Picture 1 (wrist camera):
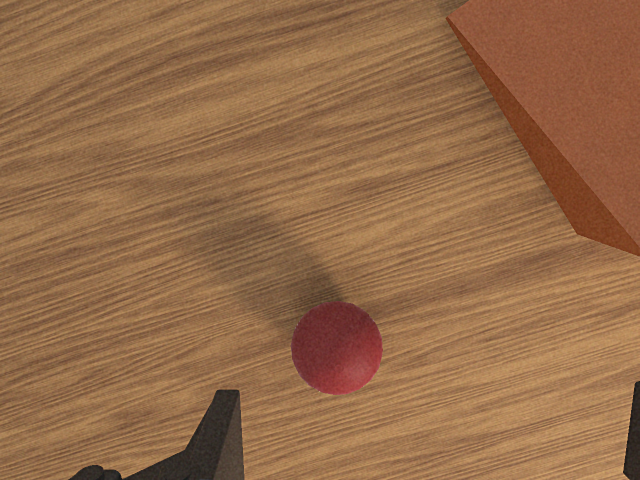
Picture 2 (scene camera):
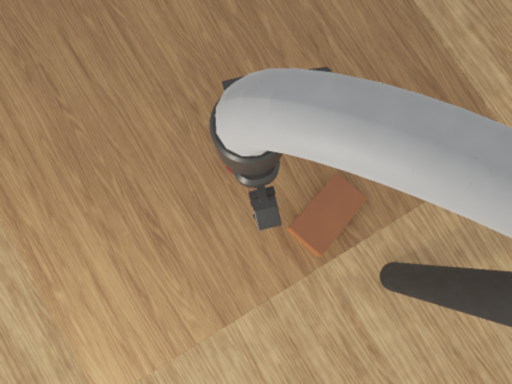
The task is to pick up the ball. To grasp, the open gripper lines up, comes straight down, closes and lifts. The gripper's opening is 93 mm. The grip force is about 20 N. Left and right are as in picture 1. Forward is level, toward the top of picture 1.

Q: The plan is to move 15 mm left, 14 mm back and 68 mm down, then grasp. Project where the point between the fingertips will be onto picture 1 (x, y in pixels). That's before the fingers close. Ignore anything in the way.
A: [350, 358]

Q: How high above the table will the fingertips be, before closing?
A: 33 mm

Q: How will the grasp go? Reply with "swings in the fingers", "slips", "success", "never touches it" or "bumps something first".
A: slips

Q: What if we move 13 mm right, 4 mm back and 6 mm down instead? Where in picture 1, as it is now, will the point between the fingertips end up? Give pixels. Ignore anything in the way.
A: [478, 430]

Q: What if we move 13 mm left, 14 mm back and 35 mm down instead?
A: [363, 404]

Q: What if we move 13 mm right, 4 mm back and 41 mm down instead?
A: [443, 366]

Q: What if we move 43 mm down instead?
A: [403, 353]

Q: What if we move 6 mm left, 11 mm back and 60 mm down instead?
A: [378, 360]
